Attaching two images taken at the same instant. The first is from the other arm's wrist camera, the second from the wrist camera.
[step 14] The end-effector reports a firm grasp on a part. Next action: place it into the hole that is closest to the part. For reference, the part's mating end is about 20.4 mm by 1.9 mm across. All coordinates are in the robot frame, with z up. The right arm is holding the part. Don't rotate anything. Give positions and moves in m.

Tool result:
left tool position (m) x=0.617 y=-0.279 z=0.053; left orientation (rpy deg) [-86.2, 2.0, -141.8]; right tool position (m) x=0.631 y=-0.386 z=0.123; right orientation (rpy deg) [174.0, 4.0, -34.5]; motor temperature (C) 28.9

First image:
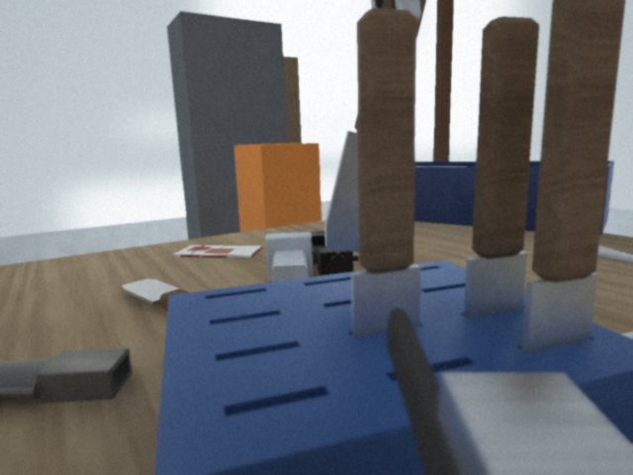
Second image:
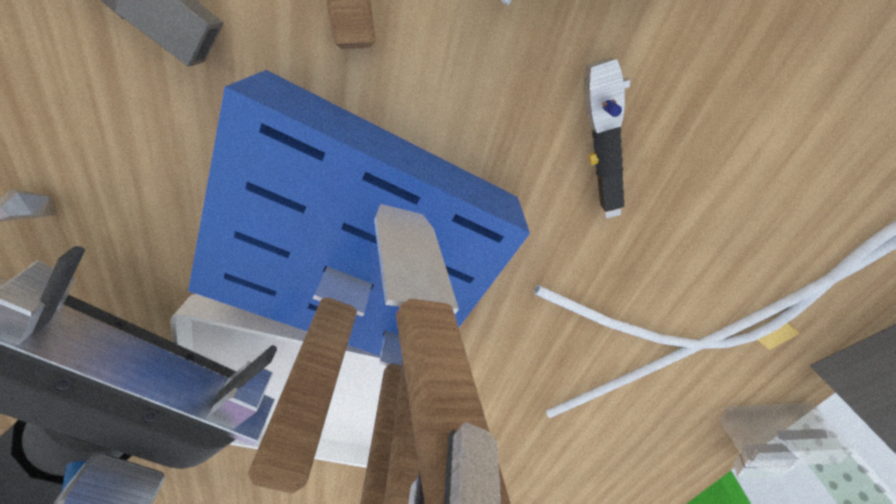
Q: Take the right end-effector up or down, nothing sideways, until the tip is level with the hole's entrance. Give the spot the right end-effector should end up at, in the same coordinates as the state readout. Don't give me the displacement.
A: x=0.631 y=-0.386 z=0.111
